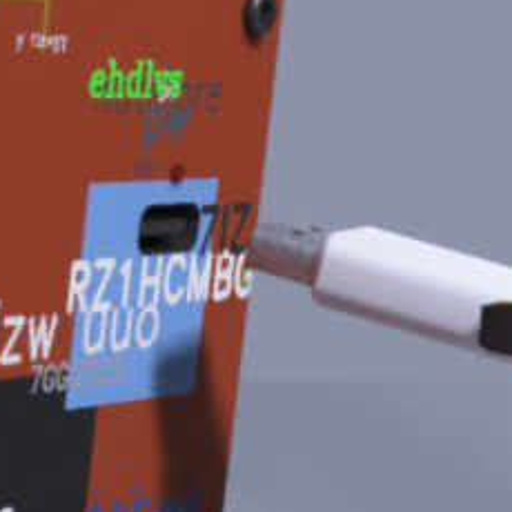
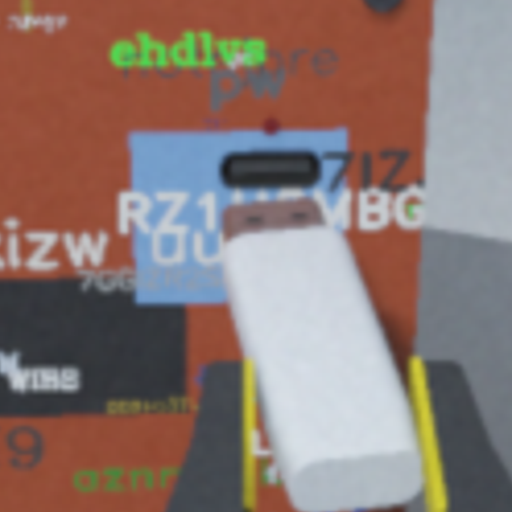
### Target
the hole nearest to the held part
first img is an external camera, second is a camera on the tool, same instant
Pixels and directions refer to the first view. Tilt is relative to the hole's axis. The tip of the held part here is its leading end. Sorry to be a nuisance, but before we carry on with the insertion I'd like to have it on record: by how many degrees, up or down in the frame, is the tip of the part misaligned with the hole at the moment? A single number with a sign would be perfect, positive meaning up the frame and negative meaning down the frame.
+7.2°

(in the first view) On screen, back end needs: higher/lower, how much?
Higher, 7.2°

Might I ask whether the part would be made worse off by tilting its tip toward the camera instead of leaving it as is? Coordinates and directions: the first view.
Yes

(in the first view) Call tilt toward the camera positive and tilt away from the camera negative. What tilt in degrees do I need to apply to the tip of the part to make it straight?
-8.5°

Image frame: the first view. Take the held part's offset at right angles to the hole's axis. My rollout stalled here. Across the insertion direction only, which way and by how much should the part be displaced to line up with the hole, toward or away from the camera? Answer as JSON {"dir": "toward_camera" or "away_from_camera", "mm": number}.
{"dir": "away_from_camera", "mm": 1}

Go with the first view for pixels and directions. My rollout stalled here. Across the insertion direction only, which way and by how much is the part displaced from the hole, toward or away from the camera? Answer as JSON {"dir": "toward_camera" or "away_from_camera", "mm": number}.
{"dir": "toward_camera", "mm": 1}

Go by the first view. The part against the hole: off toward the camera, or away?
toward the camera
